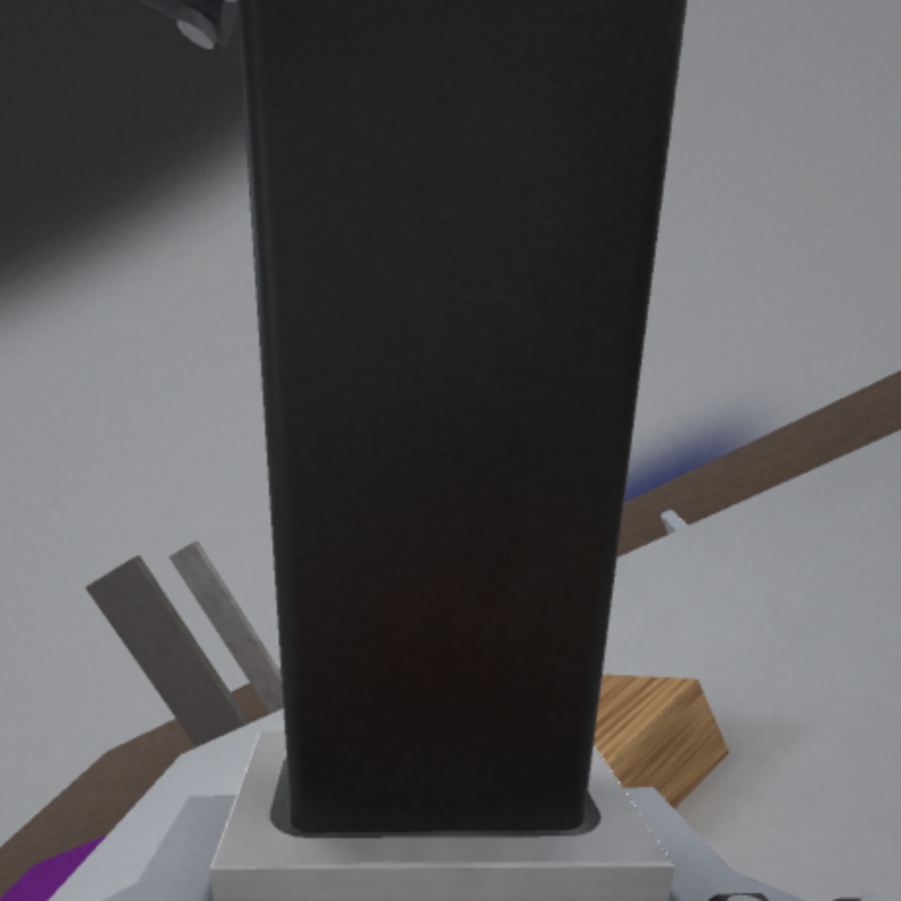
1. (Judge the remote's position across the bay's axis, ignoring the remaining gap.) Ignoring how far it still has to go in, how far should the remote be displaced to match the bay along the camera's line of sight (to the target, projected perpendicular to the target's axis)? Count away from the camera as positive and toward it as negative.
+2.3 mm
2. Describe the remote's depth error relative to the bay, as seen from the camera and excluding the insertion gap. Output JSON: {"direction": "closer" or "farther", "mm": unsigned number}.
{"direction": "closer", "mm": 2.3}
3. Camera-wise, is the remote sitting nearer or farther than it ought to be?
nearer
